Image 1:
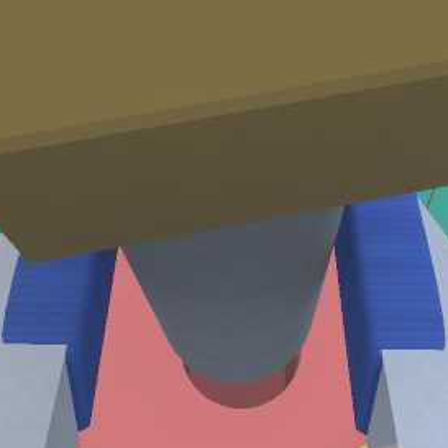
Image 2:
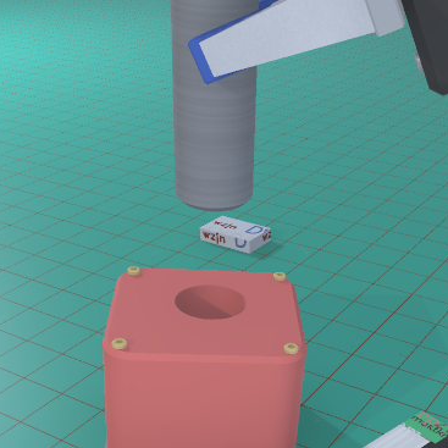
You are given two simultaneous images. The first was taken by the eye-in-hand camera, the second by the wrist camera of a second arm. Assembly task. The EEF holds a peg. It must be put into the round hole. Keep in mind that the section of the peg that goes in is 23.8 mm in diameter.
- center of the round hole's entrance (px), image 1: (241, 344)
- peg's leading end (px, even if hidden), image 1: (237, 306)
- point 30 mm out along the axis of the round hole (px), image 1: (245, 314)
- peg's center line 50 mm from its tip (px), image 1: (226, 192)
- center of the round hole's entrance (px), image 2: (210, 301)
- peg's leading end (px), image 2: (214, 198)
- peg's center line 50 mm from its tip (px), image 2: (215, 29)
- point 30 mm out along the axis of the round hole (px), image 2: (214, 218)
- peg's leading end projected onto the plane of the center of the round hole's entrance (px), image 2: (210, 303)
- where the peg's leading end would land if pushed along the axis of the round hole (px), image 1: (234, 345)

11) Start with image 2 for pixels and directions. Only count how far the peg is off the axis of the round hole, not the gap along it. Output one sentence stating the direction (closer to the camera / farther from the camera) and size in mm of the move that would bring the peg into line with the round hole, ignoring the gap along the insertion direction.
Move it 1.4 mm farther from the camera.

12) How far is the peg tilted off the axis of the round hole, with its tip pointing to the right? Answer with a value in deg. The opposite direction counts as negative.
+1.8

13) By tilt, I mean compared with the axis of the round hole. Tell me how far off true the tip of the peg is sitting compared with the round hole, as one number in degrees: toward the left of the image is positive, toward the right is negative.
-1.8°

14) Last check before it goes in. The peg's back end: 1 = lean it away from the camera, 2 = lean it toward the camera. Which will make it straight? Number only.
1

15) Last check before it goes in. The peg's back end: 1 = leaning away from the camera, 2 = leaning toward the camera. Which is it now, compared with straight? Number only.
2
